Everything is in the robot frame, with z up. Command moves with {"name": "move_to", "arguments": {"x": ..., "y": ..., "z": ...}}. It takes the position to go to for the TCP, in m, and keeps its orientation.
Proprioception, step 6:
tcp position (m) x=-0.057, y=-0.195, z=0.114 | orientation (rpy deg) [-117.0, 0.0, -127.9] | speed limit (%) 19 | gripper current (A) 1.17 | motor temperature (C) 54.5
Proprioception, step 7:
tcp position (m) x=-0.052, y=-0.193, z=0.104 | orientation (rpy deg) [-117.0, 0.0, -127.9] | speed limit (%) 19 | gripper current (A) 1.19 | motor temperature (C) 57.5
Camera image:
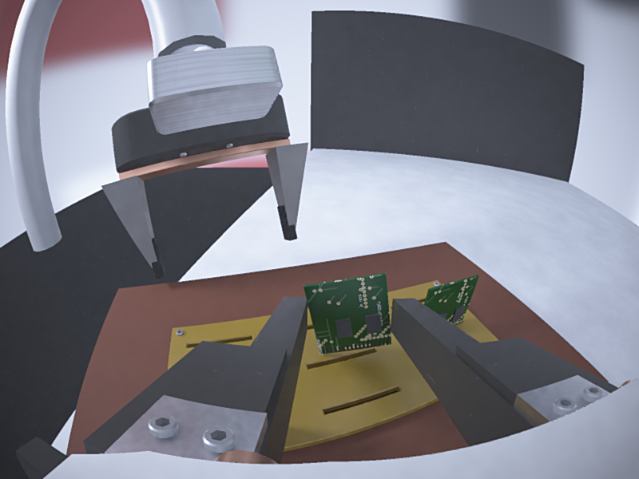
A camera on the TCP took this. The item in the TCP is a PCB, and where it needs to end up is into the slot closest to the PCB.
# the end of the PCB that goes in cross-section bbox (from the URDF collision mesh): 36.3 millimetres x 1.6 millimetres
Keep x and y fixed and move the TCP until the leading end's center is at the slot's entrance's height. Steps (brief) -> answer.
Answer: Now at x=-0.052, y=-0.193, z=0.104
Move by x=0.000, y=0.000, z=-0.005
x: -0.052 + 0.000 = -0.052
y: -0.193 + 0.000 = -0.193
z: 0.104 - 0.005 = 0.099
Answer: {"name": "move_to", "arguments": {"x": -0.052, "y": -0.193, "z": 0.099}}

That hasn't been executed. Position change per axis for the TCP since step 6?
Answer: x=0.005, y=0.002, z=-0.010
